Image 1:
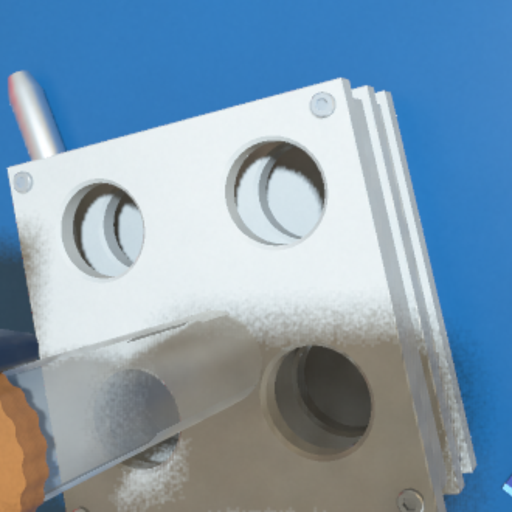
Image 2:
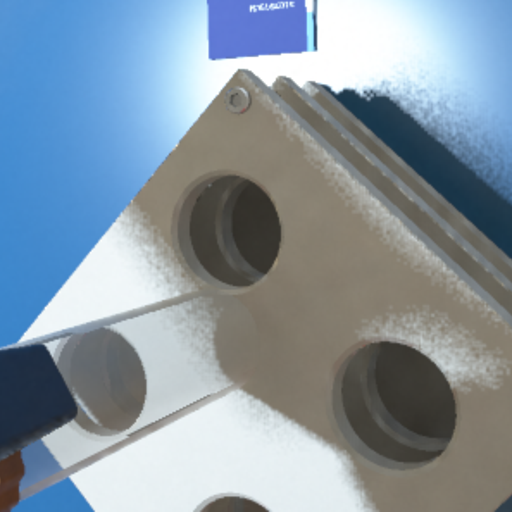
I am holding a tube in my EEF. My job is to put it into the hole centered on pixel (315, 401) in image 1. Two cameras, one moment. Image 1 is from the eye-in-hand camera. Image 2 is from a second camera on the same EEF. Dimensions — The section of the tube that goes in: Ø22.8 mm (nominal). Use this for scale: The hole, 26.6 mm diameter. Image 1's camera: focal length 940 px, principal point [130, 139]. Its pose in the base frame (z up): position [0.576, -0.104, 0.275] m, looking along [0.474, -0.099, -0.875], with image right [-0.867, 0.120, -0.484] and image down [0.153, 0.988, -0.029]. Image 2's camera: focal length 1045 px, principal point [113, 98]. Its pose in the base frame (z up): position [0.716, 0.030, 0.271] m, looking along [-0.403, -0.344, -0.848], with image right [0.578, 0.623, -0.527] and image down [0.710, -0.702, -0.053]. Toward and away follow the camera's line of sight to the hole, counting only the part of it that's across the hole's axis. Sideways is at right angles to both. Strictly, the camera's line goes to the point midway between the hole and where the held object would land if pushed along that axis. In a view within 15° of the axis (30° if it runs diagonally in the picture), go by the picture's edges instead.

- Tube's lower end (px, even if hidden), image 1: [219, 356]
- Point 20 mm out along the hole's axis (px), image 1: [288, 420]
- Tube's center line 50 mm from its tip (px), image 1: [111, 399]
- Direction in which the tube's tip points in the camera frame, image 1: [0.51, 0.03, 0.86]
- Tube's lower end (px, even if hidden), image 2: [214, 340]
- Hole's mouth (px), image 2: [225, 232]
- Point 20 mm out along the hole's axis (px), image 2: [185, 237]
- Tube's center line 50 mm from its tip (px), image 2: [93, 388]
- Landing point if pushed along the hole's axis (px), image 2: [237, 332]
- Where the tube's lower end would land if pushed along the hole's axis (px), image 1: [238, 348]

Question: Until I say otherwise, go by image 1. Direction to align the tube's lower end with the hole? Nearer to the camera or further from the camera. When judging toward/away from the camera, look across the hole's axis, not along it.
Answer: Nearer

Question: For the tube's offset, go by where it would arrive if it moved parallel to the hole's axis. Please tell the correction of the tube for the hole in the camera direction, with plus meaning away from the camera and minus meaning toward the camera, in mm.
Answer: -11.6 mm

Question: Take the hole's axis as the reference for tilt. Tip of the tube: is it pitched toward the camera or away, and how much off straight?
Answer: Toward, 2°

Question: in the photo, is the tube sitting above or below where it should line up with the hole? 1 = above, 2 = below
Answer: 1

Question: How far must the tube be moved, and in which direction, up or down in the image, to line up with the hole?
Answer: 19.8 mm down

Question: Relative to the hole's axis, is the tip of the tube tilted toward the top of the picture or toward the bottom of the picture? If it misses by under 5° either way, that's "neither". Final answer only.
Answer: neither
